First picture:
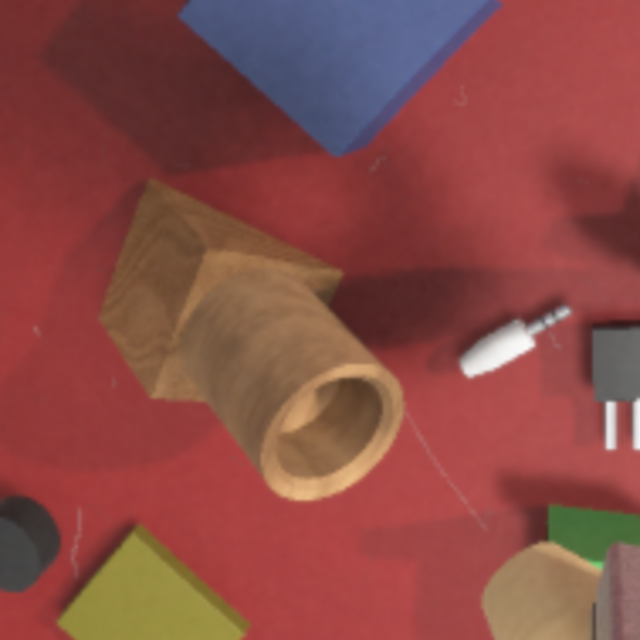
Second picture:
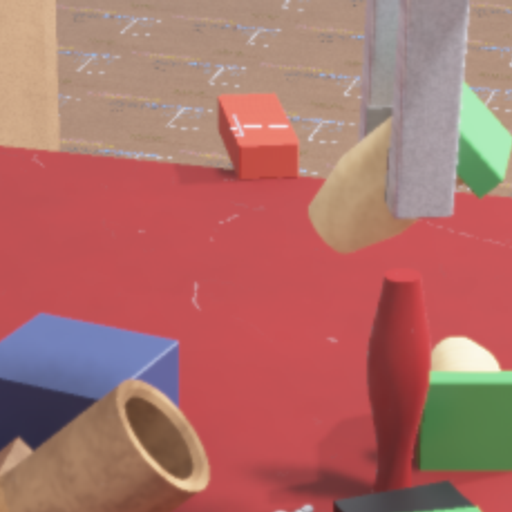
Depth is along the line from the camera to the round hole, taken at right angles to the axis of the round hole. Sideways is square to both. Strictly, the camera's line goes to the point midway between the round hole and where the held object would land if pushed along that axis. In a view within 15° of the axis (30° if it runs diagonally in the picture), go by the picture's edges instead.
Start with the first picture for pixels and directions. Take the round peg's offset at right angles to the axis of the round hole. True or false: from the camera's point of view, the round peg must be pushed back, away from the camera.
True

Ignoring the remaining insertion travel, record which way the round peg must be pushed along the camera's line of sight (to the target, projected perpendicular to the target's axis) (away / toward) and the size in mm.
Away, 23 mm

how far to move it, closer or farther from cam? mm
farther, 23 mm
